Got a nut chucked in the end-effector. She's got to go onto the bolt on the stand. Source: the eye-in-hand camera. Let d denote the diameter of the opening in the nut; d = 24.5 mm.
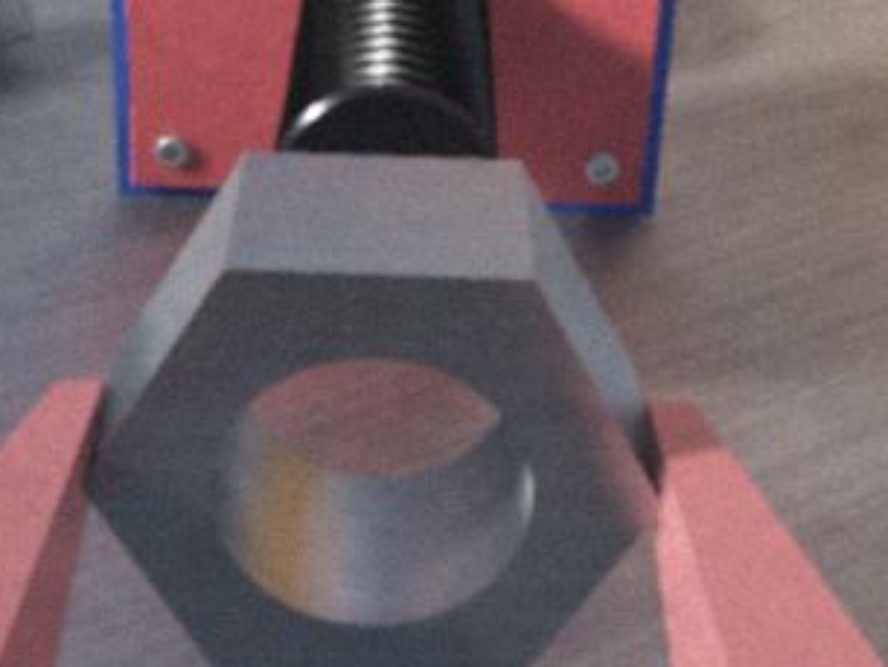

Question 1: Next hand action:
It's lined up and straight, so push it straight on.
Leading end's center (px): [375, 359]
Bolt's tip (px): [385, 192]
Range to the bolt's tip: 18.9 cm
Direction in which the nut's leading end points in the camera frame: [0.03, -0.47, 0.88]
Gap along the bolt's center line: 33.0 mm
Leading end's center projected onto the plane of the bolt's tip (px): [385, 192]
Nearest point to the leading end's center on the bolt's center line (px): [375, 359]
